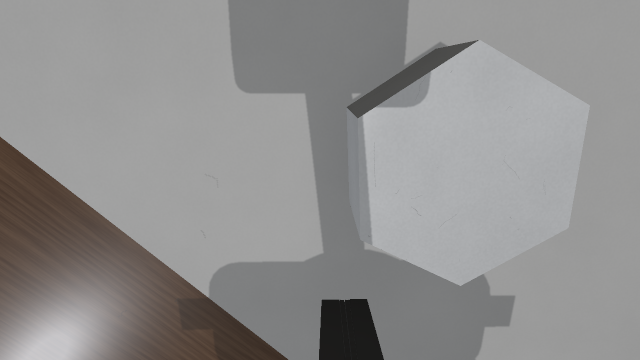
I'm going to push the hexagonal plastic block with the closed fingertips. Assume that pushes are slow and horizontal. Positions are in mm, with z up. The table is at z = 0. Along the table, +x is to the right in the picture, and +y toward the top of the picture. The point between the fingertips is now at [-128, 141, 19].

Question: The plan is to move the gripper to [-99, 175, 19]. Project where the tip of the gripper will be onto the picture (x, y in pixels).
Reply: [436, 231]

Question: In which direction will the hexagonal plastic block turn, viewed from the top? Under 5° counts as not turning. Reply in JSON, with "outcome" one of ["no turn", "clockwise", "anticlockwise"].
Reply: {"outcome": "anticlockwise"}
